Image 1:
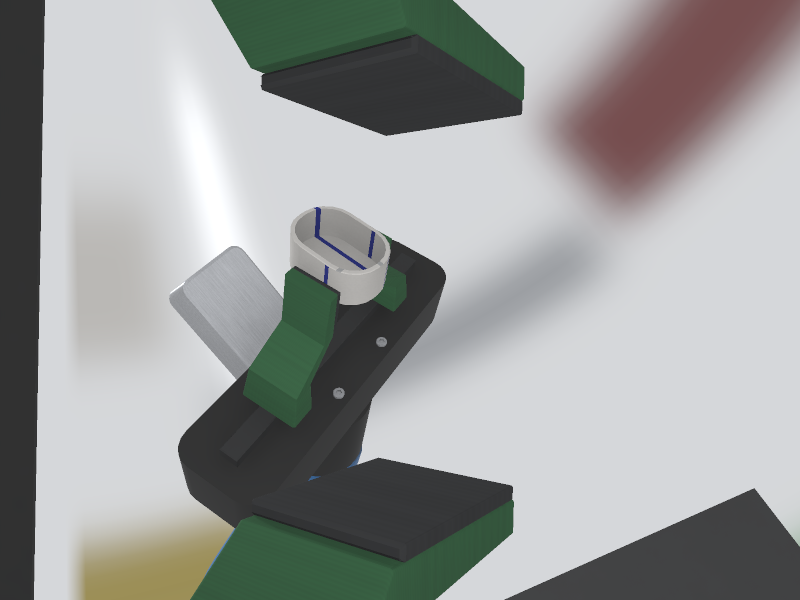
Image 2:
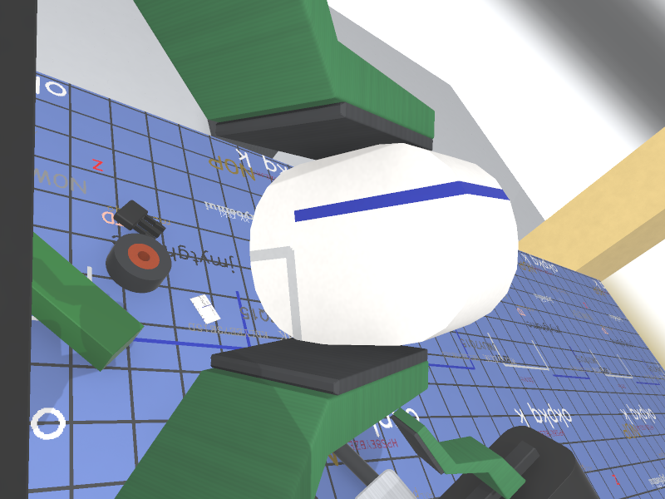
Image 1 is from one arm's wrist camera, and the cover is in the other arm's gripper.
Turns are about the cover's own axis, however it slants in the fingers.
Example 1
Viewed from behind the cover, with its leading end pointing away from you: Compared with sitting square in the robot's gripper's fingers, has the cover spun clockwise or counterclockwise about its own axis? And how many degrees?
7° counterclockwise
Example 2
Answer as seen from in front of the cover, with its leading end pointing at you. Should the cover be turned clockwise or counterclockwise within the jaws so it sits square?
counterclockwise
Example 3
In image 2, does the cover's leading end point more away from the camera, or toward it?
away
